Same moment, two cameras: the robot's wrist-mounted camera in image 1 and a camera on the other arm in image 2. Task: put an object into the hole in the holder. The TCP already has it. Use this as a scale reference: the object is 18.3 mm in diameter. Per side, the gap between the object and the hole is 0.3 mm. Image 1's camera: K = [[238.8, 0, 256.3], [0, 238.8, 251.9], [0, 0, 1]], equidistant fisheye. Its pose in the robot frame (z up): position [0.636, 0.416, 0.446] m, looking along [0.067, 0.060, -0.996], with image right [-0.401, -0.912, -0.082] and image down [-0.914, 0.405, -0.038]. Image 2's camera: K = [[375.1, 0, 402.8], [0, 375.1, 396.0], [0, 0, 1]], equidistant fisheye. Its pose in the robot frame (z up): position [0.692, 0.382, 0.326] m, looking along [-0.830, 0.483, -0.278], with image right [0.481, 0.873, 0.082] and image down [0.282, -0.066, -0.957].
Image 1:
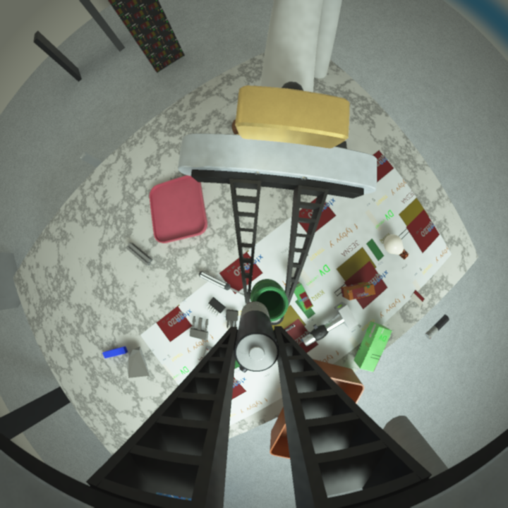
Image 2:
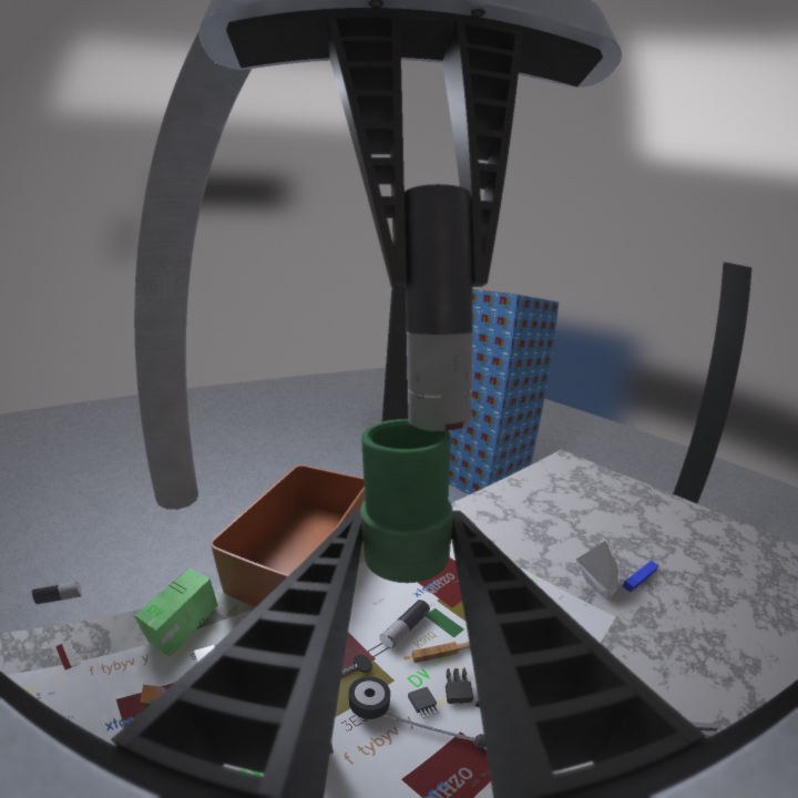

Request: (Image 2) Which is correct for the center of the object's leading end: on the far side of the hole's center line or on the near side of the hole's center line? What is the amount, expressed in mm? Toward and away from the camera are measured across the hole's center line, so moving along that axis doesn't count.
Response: Far side, 8 mm
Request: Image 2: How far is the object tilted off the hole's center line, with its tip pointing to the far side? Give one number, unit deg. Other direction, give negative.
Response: -1
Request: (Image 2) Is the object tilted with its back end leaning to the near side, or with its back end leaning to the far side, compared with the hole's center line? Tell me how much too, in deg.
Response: Far side, 1°
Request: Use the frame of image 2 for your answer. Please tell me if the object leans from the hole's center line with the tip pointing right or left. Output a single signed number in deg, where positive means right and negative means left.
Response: 1
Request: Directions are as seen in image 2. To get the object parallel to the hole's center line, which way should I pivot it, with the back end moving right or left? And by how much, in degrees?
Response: Right, 1°
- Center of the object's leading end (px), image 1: (254, 314)
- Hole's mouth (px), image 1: (270, 304)
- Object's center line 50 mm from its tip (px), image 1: (255, 340)
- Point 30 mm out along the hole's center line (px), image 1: (273, 314)
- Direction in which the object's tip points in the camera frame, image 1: [-0.02, 0.01, 1.00]
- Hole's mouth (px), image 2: (406, 433)
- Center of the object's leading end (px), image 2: (439, 421)
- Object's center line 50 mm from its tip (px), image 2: (438, 244)
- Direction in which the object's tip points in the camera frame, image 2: [0.03, 0.96, 0.27]
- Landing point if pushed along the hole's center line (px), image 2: (439, 423)
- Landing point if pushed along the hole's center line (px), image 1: (254, 314)
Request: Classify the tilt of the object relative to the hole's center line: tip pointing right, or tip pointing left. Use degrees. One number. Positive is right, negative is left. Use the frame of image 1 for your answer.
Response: -1
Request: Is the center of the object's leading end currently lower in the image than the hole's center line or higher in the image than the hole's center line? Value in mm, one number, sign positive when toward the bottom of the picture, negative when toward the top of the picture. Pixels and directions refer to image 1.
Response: 7
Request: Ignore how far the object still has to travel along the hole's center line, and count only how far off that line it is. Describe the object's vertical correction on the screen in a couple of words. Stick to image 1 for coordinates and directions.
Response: Move it up
